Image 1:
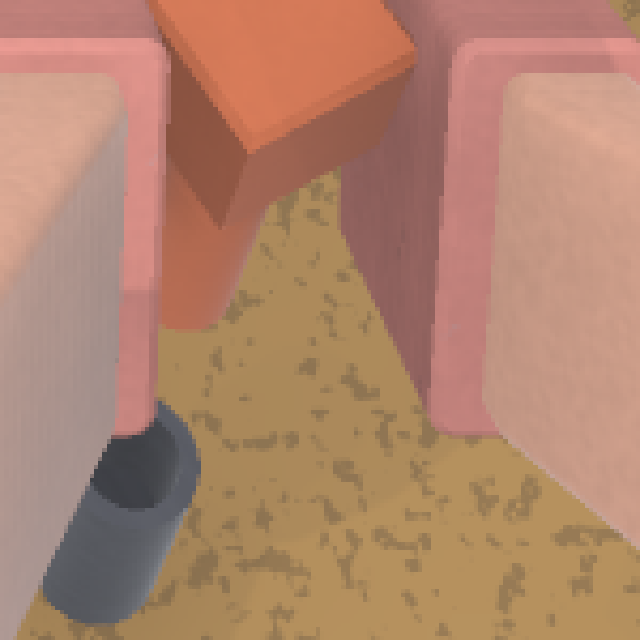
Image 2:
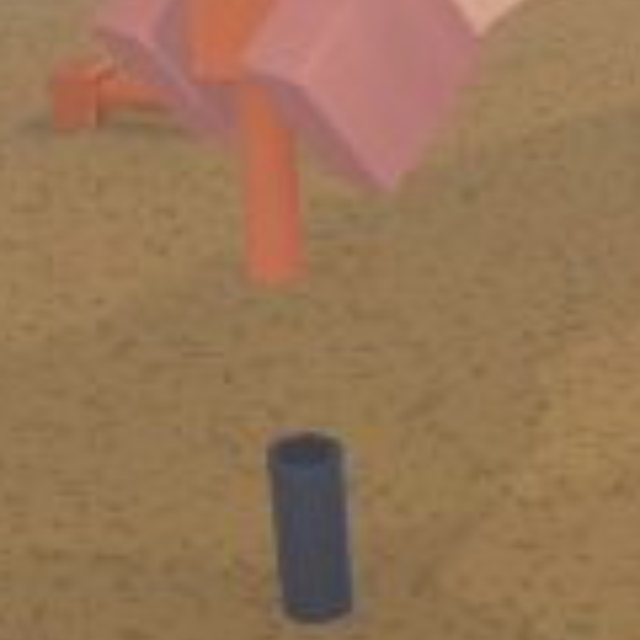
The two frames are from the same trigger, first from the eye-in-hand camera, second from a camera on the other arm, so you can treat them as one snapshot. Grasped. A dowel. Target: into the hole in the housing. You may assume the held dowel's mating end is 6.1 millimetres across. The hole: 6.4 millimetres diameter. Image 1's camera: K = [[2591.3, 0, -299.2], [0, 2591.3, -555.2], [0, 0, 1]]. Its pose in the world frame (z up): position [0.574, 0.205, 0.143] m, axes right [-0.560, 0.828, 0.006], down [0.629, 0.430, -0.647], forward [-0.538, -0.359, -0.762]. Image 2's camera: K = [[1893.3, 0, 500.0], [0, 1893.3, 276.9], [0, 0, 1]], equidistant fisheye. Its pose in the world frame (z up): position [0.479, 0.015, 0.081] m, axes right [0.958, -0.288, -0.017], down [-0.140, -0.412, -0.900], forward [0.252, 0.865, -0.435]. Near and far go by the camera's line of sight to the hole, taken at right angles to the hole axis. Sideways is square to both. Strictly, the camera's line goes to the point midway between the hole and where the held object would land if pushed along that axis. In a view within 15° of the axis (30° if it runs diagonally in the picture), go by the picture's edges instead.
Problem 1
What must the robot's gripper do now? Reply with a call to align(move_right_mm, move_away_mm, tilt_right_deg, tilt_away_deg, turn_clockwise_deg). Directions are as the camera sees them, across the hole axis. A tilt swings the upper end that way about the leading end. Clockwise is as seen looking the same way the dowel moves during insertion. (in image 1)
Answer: align(0.9, -2.1, 0, 0, 0)
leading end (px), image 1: (181, 280)
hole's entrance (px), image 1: (131, 458)
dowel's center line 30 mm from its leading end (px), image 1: (265, 39)
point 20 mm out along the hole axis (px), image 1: (176, 341)
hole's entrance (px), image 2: (304, 452)
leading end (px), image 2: (275, 271)
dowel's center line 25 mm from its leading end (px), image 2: (260, 47)
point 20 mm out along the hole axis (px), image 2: (292, 293)
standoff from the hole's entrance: 23.5 mm
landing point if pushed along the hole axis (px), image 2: (290, 461)
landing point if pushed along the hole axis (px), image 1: (128, 423)

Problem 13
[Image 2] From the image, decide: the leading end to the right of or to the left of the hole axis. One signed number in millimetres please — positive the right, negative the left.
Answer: -1.7

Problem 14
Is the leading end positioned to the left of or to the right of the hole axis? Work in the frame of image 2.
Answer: left
